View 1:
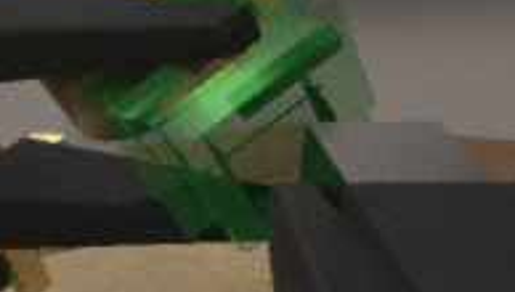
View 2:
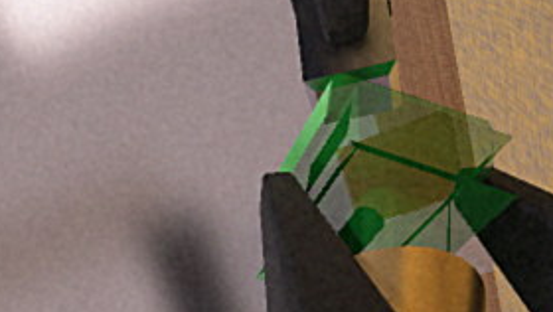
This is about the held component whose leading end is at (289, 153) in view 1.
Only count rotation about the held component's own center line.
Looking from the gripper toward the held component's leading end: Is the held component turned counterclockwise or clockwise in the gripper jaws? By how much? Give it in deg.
clockwise, 13°

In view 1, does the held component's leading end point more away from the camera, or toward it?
toward
